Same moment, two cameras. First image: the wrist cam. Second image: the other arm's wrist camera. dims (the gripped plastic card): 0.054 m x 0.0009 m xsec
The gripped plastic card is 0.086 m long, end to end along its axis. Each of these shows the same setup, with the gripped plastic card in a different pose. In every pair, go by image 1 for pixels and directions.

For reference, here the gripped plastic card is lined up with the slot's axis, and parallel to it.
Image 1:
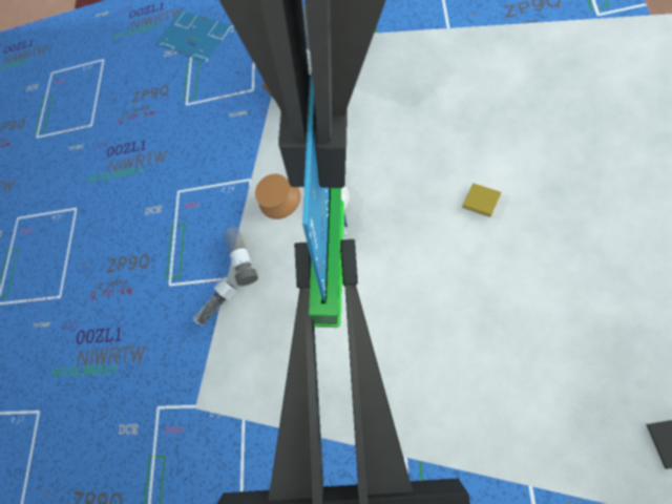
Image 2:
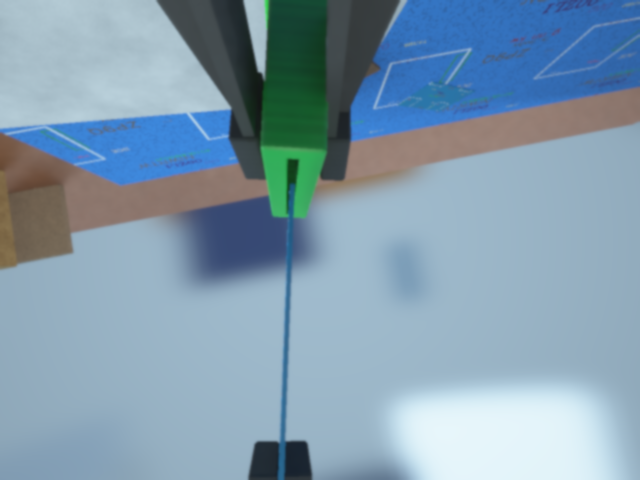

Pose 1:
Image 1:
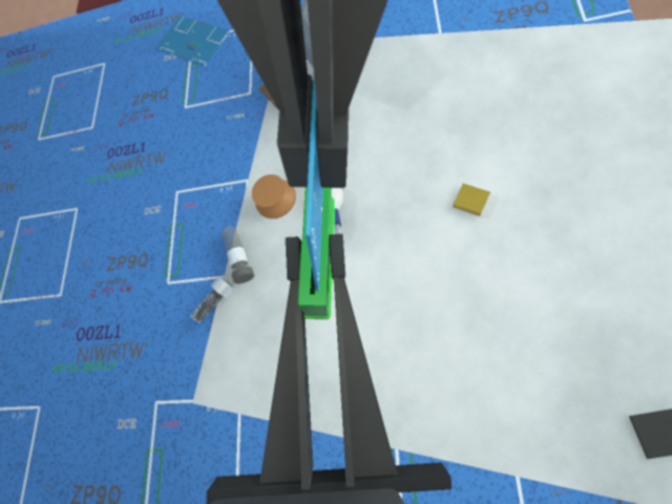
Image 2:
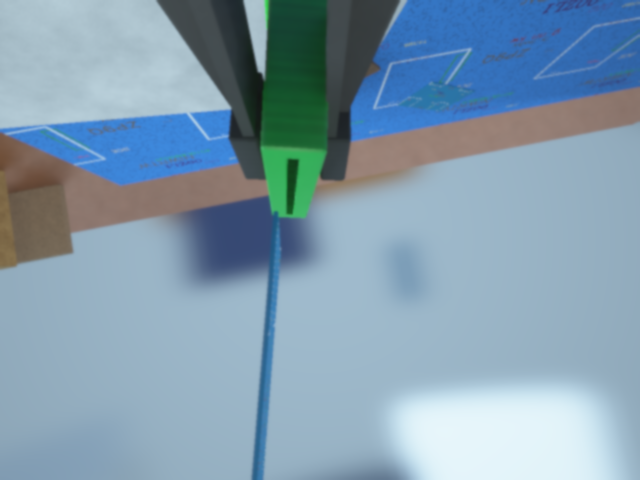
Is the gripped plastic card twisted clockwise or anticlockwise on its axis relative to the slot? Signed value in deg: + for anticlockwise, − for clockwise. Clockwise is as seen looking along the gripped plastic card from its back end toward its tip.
0
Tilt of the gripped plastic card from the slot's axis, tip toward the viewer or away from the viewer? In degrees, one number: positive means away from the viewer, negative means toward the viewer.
4
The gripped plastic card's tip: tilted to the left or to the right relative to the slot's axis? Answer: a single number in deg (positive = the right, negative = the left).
-1
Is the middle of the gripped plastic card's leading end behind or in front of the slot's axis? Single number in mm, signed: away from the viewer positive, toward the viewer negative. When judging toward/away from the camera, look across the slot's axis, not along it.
-2
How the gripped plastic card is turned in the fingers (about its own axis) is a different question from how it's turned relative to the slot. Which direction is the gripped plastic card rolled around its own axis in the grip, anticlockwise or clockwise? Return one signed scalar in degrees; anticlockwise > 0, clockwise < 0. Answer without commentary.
0
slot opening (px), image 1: (315, 232)
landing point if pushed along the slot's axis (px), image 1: (321, 235)
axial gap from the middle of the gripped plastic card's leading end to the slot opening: 12 mm

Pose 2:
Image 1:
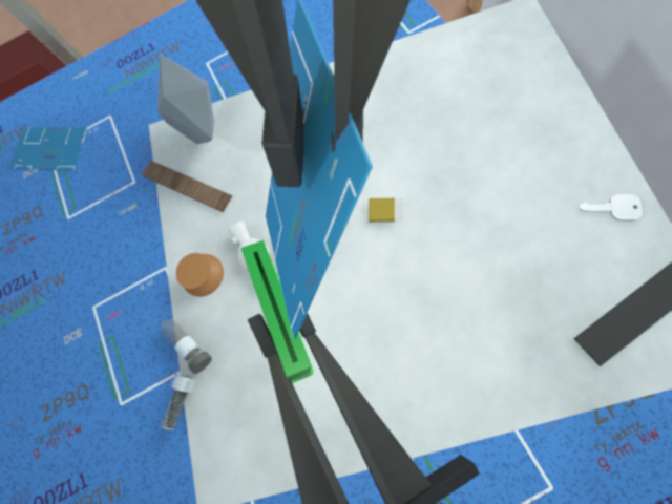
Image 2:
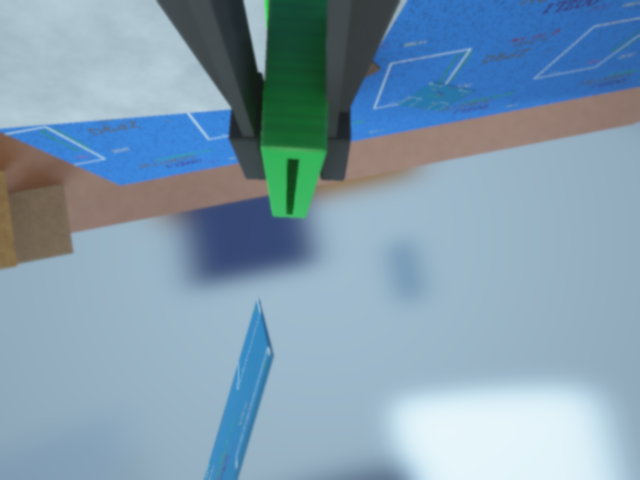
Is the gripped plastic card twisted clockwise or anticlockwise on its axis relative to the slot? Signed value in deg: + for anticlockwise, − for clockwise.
-8
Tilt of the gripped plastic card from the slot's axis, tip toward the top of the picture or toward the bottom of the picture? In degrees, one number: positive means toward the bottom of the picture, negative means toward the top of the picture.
12
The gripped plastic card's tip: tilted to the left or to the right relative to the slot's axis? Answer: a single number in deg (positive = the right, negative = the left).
-10
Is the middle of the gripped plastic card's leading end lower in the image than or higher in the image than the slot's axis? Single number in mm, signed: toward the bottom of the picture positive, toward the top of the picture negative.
-5
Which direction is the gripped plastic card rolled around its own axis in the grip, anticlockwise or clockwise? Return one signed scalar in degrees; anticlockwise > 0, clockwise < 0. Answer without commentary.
18
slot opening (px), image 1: (274, 304)
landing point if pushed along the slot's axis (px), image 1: (284, 293)
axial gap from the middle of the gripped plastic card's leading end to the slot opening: 32 mm

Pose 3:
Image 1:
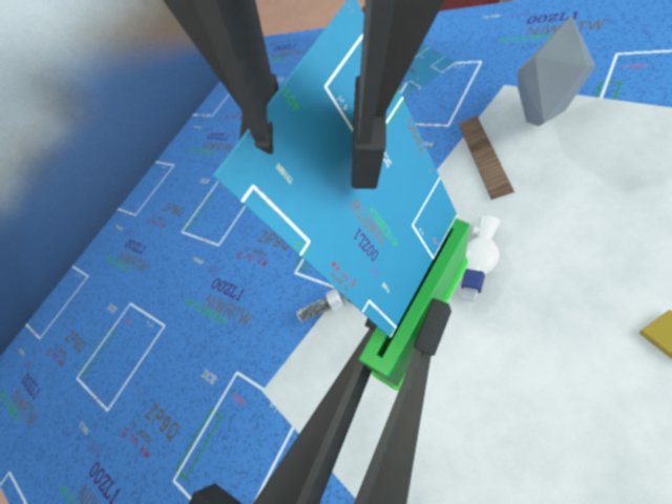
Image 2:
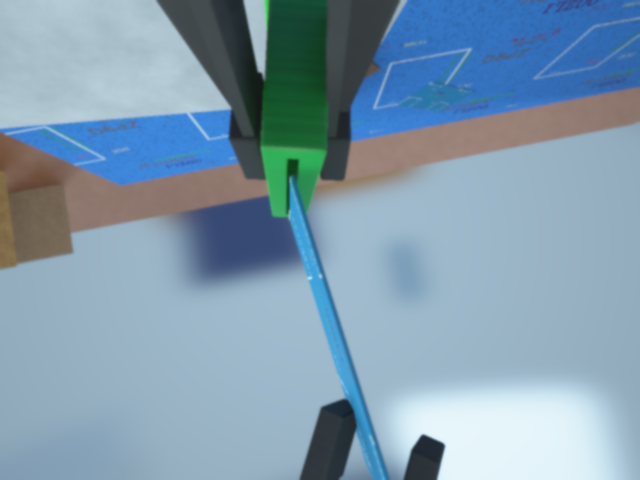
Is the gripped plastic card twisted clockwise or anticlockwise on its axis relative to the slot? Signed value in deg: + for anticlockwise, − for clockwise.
1
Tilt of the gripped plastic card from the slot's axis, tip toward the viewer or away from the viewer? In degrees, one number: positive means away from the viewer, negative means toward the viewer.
-11
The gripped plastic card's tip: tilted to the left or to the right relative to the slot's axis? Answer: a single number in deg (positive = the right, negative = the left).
16
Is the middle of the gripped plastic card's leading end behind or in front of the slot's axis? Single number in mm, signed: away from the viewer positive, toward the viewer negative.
6
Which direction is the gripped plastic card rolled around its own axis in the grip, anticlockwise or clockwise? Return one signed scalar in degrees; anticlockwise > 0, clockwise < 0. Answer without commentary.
-34
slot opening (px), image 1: (416, 288)
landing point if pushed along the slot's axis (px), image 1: (424, 273)
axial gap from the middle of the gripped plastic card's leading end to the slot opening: 0 mm
